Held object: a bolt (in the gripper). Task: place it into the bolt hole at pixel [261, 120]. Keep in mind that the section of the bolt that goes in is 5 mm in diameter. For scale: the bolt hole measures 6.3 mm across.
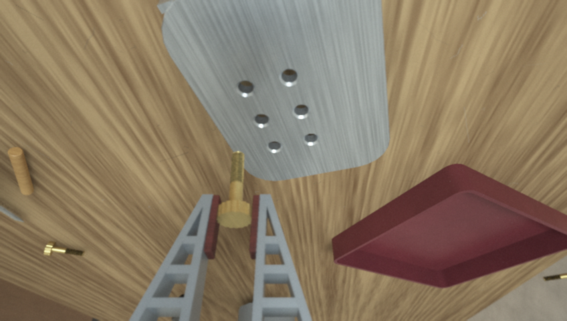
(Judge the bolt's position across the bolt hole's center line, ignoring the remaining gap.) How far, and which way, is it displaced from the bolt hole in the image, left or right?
8 mm left

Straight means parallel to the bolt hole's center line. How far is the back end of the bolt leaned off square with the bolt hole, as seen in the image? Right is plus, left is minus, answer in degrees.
3°

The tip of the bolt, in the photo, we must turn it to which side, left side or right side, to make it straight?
right

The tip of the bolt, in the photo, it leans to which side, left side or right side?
left

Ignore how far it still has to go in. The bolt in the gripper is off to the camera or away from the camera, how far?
To the camera, 2 mm.

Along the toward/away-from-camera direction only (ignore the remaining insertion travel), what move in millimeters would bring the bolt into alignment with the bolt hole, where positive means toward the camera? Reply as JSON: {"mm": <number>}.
{"mm": -2}
